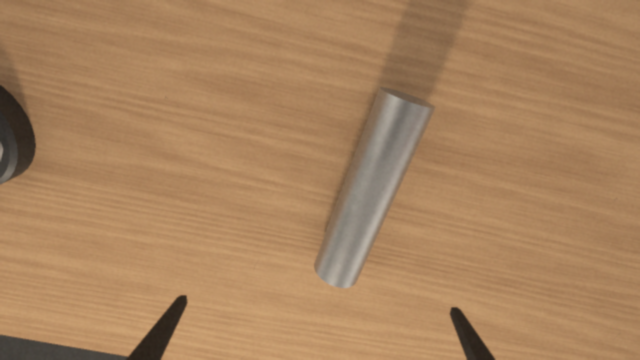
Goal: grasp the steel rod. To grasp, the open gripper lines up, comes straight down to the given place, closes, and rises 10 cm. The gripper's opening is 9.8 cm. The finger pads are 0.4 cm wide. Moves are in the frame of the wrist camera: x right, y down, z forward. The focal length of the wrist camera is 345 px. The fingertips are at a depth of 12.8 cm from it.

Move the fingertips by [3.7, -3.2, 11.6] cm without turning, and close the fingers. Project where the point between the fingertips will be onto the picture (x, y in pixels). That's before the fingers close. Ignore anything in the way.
[371, 200]

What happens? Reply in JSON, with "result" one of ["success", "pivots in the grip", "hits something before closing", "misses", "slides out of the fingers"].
{"result": "slides out of the fingers"}

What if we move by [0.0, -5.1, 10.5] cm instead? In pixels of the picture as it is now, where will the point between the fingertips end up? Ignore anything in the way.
[319, 173]

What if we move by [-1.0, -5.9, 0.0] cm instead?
[290, 146]
